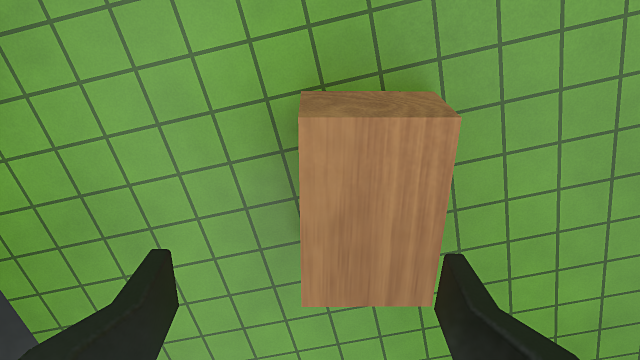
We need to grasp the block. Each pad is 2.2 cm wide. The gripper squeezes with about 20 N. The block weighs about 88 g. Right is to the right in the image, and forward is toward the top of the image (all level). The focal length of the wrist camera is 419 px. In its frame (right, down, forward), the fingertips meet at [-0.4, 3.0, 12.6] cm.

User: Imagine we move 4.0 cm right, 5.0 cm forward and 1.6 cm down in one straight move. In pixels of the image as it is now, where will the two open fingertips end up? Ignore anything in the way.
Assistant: [307, 100] and [585, 107]

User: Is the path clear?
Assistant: Yes.
